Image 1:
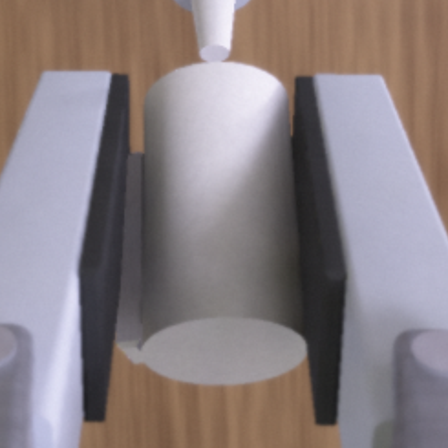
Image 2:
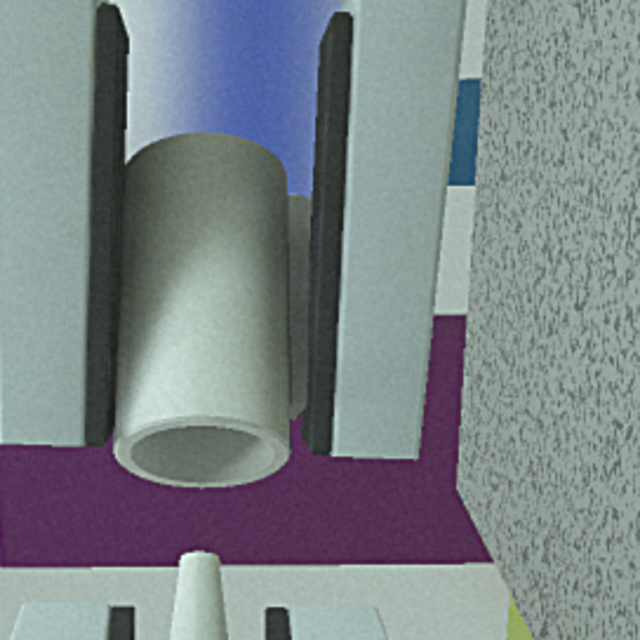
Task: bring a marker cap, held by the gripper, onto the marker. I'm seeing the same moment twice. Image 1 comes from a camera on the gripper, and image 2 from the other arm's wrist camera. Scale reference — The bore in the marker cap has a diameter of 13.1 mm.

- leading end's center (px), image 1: [216, 102]
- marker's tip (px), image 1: [214, 53]
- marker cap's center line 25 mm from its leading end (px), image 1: [222, 312]
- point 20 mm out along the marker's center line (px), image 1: [219, 202]
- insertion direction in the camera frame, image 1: [-0.02, -0.78, 0.63]
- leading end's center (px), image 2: [202, 455]
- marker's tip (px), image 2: [199, 558]
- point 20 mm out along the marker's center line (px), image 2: [201, 358]
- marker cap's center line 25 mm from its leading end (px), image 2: [204, 217]
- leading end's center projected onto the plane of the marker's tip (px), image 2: [201, 548]
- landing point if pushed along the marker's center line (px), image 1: [214, 39]
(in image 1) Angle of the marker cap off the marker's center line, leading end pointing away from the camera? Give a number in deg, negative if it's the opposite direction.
-1
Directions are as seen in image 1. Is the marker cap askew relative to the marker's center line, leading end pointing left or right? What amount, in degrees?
0 degrees
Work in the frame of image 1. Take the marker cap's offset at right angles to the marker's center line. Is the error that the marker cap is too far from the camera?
No
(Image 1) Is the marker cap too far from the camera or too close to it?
Too close to the camera, by 2.7 mm.
